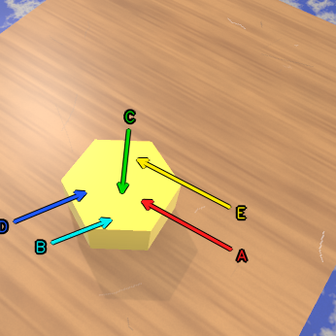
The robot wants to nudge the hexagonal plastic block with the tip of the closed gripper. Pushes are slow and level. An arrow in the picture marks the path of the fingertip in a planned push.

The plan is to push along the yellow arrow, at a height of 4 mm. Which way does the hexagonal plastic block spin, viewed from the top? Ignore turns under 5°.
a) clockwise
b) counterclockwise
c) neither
b

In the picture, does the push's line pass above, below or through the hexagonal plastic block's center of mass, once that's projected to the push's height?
Above it

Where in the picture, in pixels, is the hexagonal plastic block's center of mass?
(121, 194)

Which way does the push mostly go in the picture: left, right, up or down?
left

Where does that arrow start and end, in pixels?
From (229, 207) to (138, 160)
